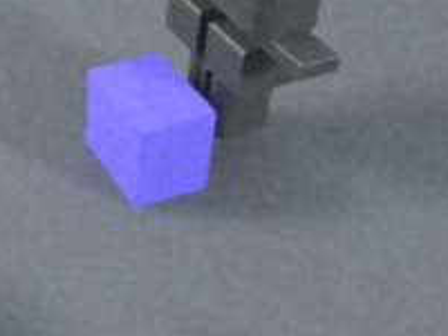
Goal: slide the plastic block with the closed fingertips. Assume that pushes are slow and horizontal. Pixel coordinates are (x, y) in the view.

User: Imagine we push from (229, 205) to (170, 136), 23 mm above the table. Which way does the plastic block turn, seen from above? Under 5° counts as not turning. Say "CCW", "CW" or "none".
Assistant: none
